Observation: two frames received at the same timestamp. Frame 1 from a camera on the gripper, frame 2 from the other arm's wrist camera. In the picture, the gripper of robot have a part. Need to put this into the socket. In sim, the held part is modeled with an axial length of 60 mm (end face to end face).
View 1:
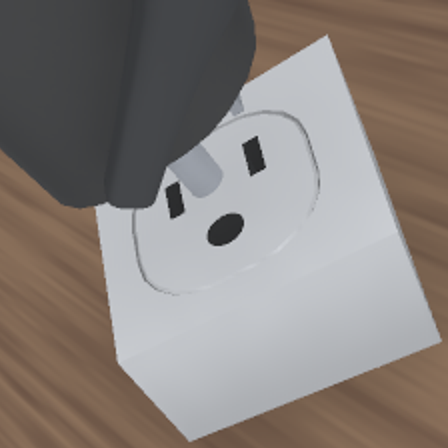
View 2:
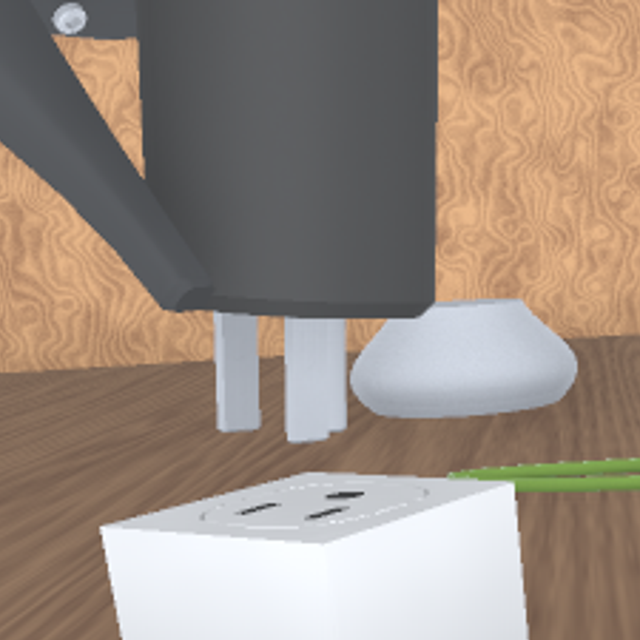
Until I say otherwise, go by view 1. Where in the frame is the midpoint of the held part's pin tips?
(201, 152)
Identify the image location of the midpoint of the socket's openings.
(218, 201)
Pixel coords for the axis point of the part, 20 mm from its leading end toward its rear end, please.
(126, 62)
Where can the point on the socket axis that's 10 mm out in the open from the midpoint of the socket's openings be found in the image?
(191, 157)
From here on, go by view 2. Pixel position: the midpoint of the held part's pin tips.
(299, 433)
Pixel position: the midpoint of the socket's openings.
(316, 503)
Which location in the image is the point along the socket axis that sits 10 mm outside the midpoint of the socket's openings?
(306, 432)
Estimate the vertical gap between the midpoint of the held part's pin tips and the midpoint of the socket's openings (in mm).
9.8
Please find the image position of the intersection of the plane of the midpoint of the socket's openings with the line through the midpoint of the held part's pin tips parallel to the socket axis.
(309, 502)
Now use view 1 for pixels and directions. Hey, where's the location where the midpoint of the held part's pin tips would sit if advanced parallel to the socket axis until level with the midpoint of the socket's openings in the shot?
(227, 197)
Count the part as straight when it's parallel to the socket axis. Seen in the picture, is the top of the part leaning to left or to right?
left
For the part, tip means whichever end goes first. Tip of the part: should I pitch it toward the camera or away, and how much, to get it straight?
Toward, 4°
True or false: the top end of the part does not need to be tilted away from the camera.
False
